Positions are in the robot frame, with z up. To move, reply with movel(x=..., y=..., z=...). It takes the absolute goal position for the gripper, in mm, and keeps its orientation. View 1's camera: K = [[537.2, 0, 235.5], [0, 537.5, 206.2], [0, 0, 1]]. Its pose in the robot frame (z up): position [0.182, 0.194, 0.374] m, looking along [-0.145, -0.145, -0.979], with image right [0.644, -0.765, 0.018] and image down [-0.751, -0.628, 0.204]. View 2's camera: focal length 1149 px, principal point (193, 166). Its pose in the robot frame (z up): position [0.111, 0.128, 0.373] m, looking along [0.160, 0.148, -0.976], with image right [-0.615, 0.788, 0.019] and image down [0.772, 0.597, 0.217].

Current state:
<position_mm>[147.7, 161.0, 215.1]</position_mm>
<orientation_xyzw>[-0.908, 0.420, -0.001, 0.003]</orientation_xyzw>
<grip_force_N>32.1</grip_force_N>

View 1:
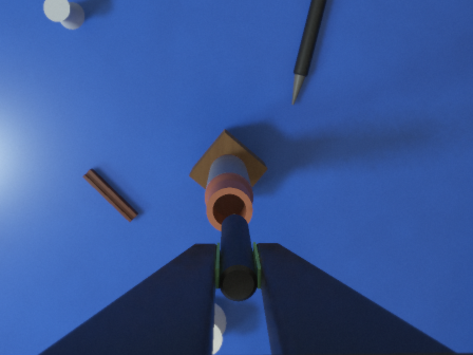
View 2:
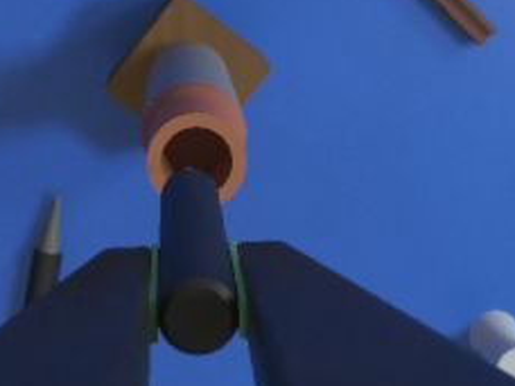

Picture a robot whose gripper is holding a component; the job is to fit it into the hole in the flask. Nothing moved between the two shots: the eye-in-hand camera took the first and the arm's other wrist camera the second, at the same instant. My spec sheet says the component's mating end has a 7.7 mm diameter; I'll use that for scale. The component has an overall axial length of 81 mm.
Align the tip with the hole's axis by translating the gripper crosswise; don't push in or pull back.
movel(x=146.7, y=162.5, z=215.1)

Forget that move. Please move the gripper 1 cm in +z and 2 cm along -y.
movel(x=147.7, y=141.0, z=225.1)
